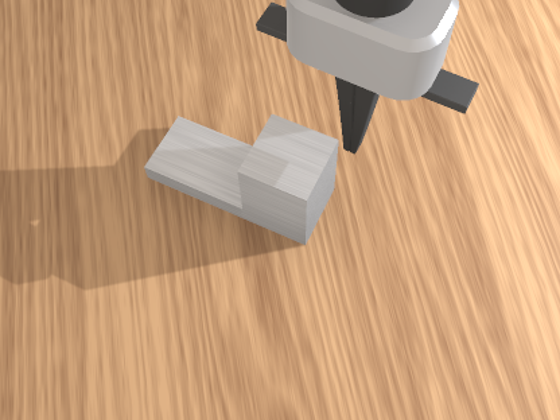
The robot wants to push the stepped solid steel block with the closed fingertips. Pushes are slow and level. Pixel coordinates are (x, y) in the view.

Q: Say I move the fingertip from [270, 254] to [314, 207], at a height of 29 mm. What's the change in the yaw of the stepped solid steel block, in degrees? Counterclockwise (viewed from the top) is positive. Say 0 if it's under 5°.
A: 17
